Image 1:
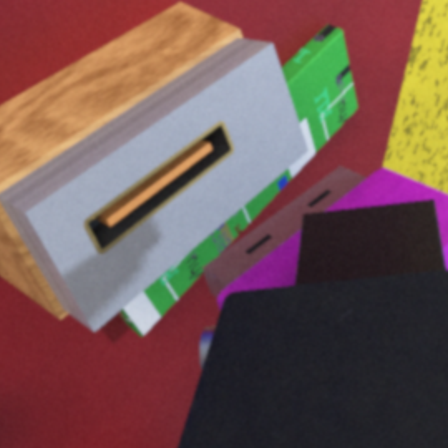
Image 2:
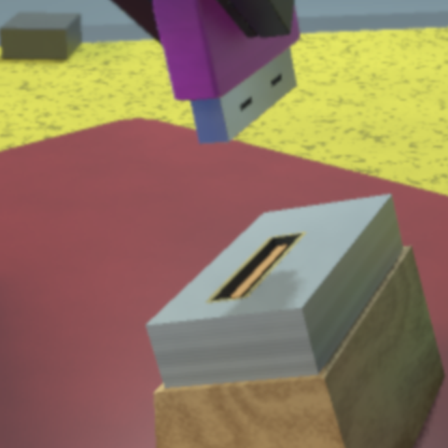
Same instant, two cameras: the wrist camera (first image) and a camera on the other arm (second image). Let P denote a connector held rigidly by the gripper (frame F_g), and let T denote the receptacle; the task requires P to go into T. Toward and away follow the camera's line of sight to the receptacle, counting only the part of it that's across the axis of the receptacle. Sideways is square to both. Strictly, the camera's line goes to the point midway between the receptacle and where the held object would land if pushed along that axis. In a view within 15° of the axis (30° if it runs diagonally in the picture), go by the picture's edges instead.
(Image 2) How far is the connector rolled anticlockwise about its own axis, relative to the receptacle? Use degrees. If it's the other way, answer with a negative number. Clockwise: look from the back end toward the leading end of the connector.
-3
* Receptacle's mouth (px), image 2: [259, 265]
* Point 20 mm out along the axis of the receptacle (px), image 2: [229, 151]
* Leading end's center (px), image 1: [278, 225]
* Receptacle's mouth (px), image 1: [165, 183]
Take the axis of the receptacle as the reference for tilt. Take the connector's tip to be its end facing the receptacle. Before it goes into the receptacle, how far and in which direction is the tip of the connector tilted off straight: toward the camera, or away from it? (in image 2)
5° away from the camera
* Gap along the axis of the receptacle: 24.8 mm
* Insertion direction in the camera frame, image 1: [-0.72, -0.14, 0.68]
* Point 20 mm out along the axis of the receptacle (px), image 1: [235, 212]
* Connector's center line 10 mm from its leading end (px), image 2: [239, 53]
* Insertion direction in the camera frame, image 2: [0.24, 0.91, 0.33]
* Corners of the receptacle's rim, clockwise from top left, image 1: [87, 222], [221, 124], [231, 149], [101, 250]
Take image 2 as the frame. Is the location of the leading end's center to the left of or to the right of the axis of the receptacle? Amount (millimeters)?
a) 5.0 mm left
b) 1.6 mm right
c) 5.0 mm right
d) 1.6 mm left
c
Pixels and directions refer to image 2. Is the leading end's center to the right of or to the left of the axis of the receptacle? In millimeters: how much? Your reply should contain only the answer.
Right, 5.0 mm
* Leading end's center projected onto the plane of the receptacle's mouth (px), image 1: [187, 188]
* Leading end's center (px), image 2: [251, 114]
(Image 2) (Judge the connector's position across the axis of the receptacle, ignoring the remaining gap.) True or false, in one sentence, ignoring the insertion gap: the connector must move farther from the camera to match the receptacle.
False, it must not move farther from the camera.
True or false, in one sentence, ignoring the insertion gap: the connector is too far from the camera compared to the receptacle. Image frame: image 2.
True, it is too far from the camera.
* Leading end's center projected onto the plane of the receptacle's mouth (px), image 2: [286, 255]
